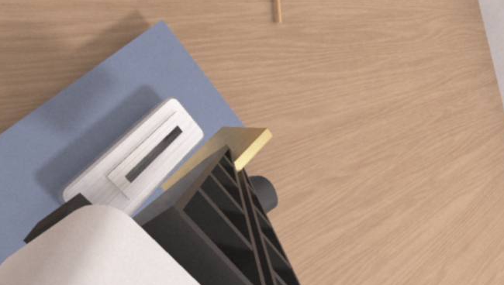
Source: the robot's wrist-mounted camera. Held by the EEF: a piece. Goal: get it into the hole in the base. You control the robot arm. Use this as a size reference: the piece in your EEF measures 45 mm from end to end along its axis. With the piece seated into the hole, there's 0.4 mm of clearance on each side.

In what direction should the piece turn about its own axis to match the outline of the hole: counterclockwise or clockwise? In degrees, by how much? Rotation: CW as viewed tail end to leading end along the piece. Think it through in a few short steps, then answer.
Across its leading end, its midline runs from (162, 190) to (224, 129)
Matched to the hole, that would run from (162, 189) to (224, 130)
So it's rolled about 1° counterclockwise
Answer: 1° clockwise
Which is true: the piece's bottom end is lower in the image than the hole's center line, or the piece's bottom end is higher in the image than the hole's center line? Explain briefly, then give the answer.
Leading end at (195, 158), hole at (155, 152)
Gap along the axis ≈ 39.8 mm
Pushed straight in, it lands at (165, 164)
Its miss has a component of 13.4 px down in the image
Scale that way ≈ 1.59 px/mm
Offset = 13.4 / 1.59 = 8.4 mm
Answer: lower
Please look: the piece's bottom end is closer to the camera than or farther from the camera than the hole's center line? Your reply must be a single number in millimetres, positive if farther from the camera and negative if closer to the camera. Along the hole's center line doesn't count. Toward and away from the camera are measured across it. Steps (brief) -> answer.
Leading end at (195, 158), hole at (155, 152)
Gap along the axis ≈ 39.8 mm
Pushed straight in, it lands at (165, 164)
Its miss has a component of 6.8 px farther from the camera
Scale that way ≈ 1.5 px/mm
Offset = 6.8 / 1.5 = 4.5 mm
Answer: +4.5
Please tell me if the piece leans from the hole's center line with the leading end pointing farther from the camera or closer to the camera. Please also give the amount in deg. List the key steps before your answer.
Leading end at (195, 158)
10 mm back along its center line: (202, 160)
If it were straight, that would be at (204, 157)
The difference has a component of 2.4 px closer to the camera
At about 1.69 px/mm, that's 2.4 / 1.69 = 1.4 mm
Its tail end leans asin(1.4 / 10) = 8° that way, so its leading end points farther from the camera
Answer: 8° farther
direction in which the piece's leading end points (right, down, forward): [-0.48, -0.06, 0.87]
